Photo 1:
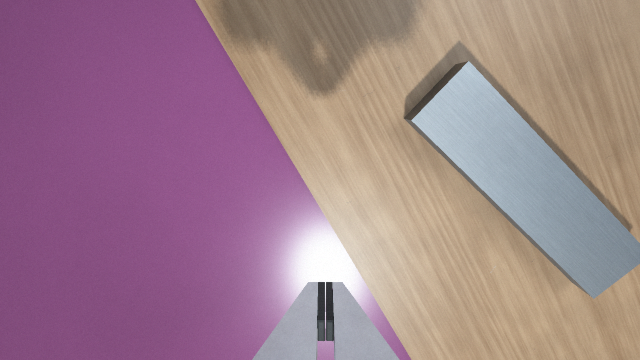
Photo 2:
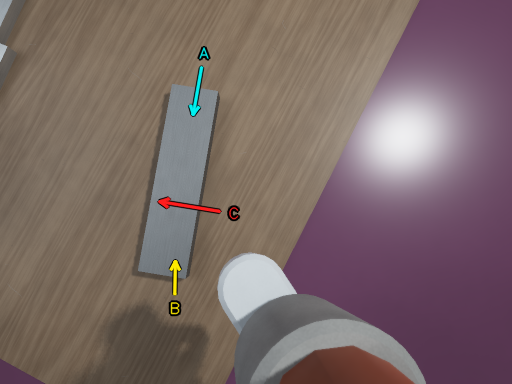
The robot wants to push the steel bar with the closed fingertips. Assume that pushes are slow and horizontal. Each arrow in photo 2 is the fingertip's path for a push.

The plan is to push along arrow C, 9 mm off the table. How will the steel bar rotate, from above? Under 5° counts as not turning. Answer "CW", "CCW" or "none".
CW

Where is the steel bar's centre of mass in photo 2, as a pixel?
(180, 180)
